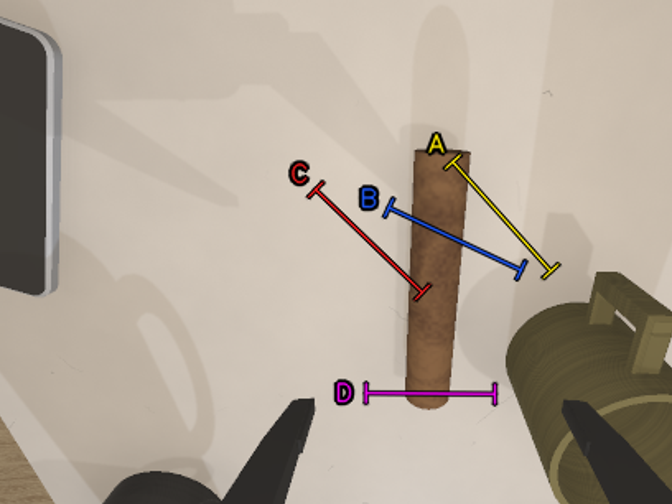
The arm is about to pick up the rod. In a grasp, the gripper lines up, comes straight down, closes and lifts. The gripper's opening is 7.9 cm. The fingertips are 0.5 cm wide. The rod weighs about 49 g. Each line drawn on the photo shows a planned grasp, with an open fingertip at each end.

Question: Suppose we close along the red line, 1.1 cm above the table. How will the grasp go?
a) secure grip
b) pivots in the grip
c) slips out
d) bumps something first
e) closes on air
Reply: d
